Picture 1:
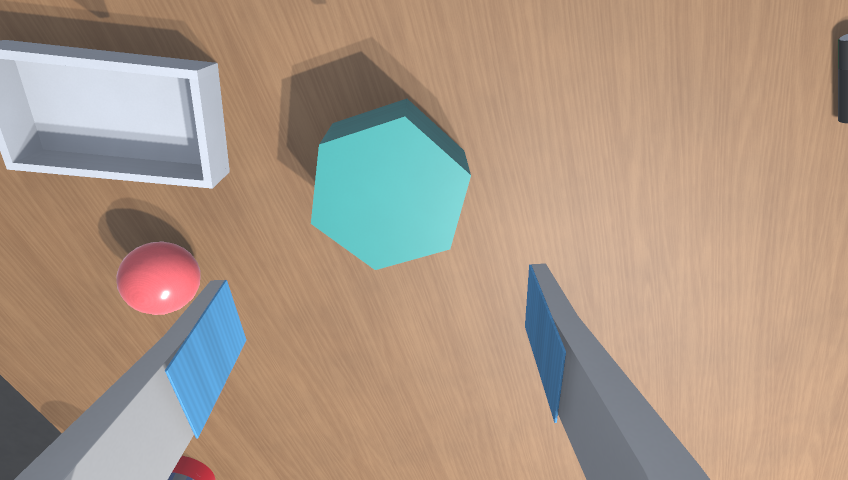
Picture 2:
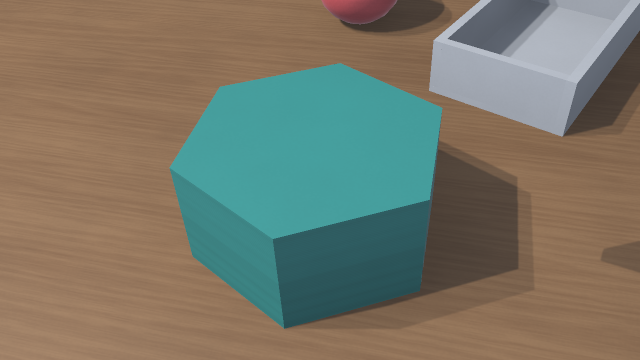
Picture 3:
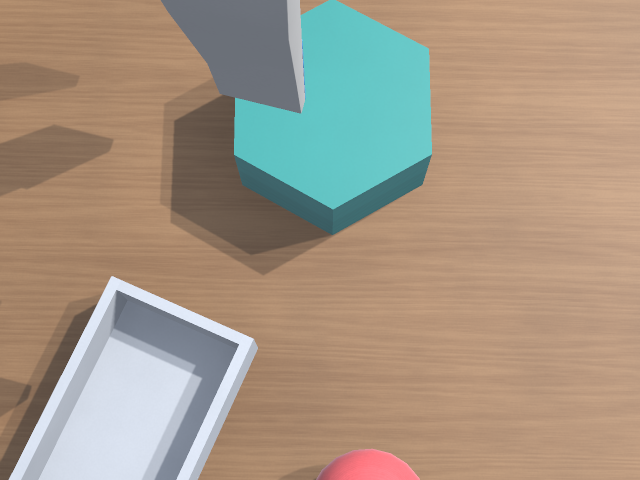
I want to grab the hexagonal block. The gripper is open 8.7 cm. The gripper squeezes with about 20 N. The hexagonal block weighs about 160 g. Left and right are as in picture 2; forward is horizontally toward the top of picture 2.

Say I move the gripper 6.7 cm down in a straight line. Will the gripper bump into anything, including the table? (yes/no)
no
